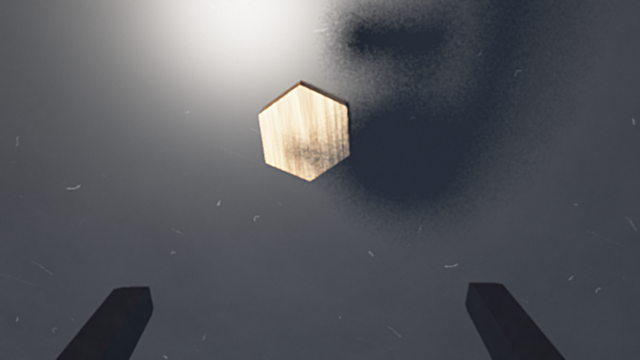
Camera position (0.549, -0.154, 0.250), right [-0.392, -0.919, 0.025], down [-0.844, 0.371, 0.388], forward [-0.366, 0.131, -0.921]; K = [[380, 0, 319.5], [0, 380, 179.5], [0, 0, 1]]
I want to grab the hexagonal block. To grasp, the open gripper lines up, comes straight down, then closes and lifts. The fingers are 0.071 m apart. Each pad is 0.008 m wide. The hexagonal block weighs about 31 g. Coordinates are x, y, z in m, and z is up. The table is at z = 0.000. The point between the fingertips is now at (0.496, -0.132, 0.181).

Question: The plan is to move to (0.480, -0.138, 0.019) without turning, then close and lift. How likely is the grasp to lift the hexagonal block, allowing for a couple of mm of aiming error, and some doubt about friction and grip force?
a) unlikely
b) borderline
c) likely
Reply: a
